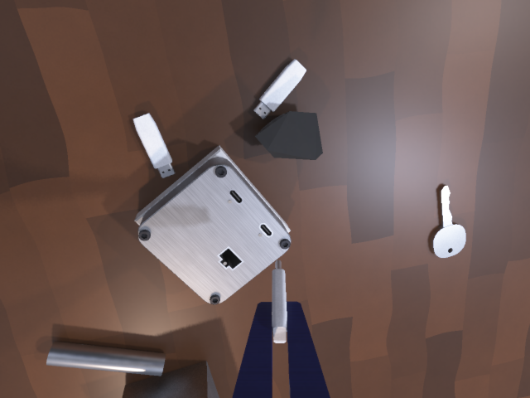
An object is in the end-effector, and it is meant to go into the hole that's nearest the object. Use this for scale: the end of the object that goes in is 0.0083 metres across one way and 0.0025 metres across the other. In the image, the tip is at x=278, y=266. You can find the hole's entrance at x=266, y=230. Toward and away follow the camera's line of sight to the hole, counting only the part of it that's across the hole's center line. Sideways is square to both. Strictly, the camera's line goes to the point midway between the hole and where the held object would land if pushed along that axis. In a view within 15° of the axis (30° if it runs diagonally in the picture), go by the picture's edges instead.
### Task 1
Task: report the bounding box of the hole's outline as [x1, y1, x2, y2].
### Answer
[260, 224, 271, 236]

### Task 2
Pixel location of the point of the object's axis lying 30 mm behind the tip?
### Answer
x=279, y=320

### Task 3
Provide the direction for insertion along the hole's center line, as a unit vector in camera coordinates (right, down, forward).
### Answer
[-0.18, -0.32, 0.93]

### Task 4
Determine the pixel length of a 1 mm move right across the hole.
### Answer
1.8

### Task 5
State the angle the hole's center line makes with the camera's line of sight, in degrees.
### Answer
26.2°

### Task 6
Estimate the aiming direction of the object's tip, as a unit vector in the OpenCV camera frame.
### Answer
[0.02, -0.51, 0.86]

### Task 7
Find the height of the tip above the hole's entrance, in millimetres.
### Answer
41.9 mm

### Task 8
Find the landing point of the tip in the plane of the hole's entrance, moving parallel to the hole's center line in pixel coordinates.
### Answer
x=262, y=229

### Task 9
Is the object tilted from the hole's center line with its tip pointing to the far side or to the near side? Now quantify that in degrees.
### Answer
Near side, 7.1°

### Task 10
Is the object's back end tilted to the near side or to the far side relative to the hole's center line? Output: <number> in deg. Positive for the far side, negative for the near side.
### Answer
7.1

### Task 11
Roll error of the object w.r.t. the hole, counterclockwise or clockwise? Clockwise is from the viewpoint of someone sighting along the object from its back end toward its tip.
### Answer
Clockwise

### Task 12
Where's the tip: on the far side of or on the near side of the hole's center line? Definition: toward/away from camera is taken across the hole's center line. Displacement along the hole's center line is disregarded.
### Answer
Near side

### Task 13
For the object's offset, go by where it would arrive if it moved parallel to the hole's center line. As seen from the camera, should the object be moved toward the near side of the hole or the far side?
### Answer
far

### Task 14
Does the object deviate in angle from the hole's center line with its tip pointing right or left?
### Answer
Right
